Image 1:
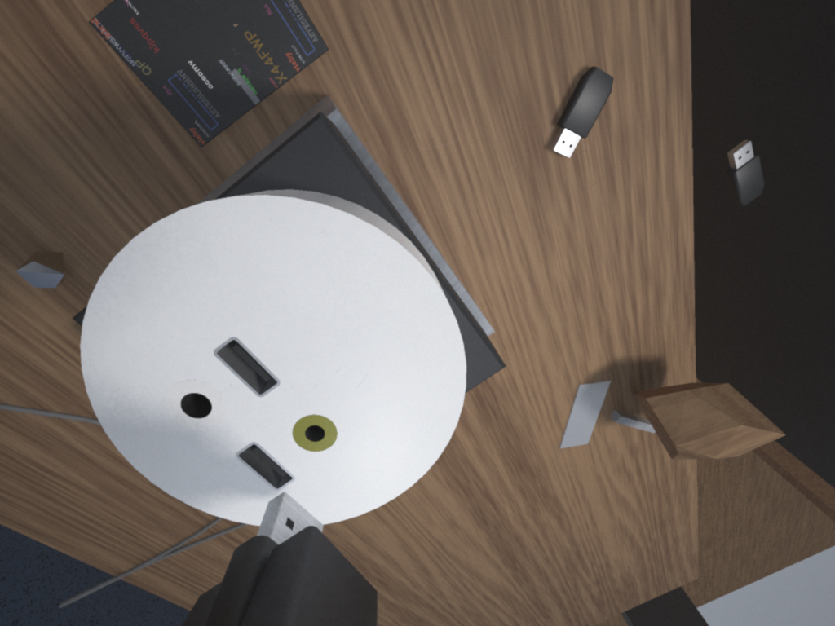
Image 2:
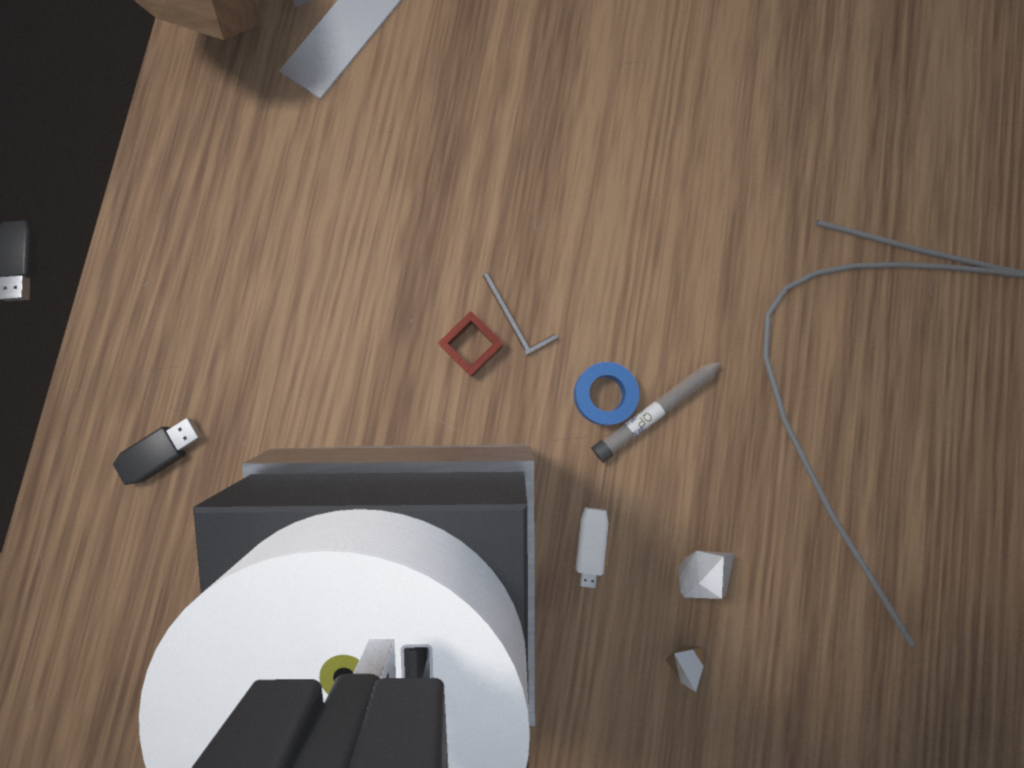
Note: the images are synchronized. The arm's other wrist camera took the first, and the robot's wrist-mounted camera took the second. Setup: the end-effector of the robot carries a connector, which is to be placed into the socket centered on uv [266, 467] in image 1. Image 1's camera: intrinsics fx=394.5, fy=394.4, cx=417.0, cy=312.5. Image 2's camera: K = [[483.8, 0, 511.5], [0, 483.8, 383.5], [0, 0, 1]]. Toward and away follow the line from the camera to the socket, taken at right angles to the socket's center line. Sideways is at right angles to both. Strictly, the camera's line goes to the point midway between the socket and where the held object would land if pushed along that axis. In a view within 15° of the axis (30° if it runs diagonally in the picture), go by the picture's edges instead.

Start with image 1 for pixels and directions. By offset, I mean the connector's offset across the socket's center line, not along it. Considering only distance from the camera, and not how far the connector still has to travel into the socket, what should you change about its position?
Move it closer to the camera
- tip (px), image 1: [296, 513]
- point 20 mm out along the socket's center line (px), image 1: [233, 547]
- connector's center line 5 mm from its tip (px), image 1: [291, 534]
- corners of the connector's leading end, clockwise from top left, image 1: [267, 501], [284, 490], [324, 524], [307, 535]
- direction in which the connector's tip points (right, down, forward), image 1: [-0.08, -0.34, 0.94]
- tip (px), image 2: [383, 670]
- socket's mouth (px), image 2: [417, 676]
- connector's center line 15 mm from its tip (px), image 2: [355, 745]
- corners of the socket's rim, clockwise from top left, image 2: [403, 647], [429, 646], [431, 706], [405, 706]
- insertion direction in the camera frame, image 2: [0.00, -0.12, 0.99]
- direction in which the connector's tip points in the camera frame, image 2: [0.00, -0.12, 0.99]
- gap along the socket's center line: 9.1 mm
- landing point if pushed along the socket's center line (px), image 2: [395, 636]
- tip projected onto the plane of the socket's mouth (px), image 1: [304, 480]
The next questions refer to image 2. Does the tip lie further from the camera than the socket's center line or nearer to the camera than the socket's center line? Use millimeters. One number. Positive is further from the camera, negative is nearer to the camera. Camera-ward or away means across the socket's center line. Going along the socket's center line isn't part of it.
-6.7
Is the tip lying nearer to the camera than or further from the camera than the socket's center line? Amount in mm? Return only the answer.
nearer, 6.7 mm
